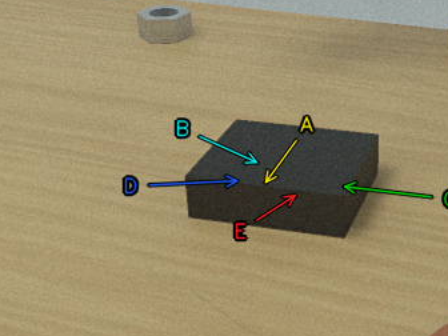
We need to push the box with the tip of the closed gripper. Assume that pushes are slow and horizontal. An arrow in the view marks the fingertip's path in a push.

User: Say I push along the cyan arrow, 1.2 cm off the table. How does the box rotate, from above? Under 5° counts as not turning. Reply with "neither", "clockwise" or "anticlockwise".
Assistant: neither
